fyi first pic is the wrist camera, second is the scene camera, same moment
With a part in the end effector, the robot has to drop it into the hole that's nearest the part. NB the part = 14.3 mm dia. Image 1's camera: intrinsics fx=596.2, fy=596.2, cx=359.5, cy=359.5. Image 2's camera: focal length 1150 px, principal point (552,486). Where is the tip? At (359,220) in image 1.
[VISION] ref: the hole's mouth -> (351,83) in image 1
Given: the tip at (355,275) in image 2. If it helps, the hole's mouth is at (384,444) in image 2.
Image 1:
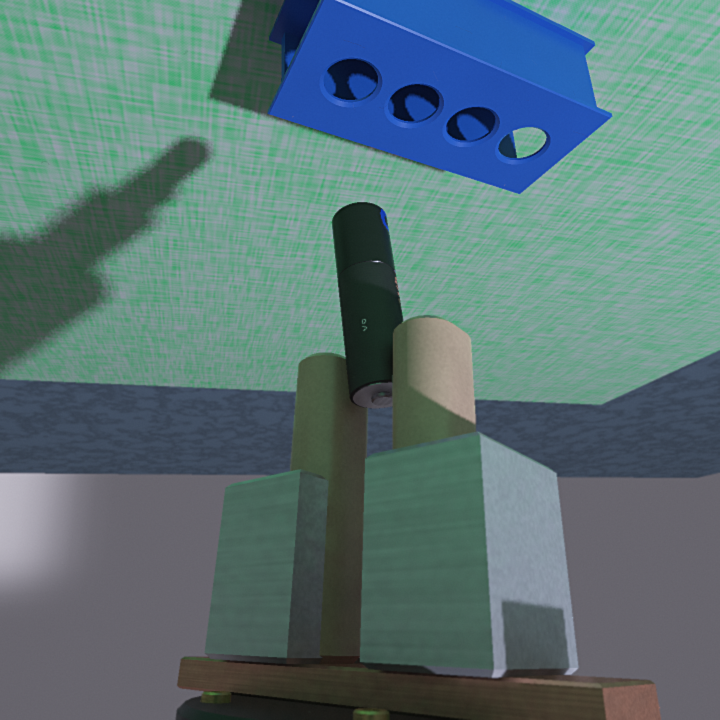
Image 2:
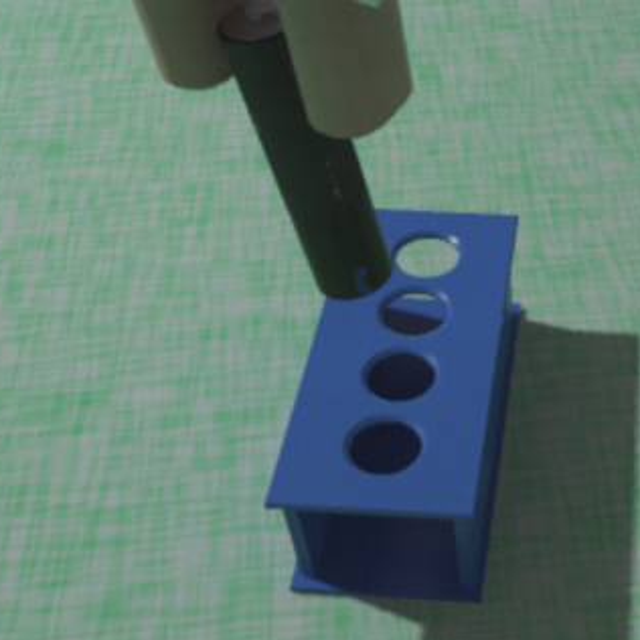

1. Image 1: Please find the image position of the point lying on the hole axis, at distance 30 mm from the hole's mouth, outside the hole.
(354,170)

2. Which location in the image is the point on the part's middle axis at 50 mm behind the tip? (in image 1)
(382,396)

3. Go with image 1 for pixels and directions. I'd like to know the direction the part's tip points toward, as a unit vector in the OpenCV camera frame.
[-0.10, -0.87, 0.47]

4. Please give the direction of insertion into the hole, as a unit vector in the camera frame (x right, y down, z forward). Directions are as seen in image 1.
[-0.04, -0.93, 0.36]

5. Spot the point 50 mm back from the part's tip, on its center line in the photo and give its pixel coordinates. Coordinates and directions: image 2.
(262,16)

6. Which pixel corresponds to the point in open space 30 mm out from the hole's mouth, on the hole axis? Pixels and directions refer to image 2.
(367,341)

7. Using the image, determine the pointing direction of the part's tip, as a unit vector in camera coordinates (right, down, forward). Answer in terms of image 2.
[0.15, 0.63, 0.76]

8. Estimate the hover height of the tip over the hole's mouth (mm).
45.8 mm

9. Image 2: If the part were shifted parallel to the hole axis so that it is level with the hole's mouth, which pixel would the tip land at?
(383,442)

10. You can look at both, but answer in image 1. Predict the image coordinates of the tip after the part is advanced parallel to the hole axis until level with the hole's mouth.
(353,83)

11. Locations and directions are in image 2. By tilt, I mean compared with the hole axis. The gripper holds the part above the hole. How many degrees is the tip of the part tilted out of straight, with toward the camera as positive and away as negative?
+2.3°

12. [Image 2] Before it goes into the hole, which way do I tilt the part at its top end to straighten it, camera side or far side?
Camera side

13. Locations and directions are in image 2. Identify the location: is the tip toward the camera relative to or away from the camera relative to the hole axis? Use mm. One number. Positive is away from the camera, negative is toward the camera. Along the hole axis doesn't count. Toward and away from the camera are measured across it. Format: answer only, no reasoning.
+0.6

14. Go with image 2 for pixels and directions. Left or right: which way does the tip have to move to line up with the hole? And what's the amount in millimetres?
right, 0.2 mm
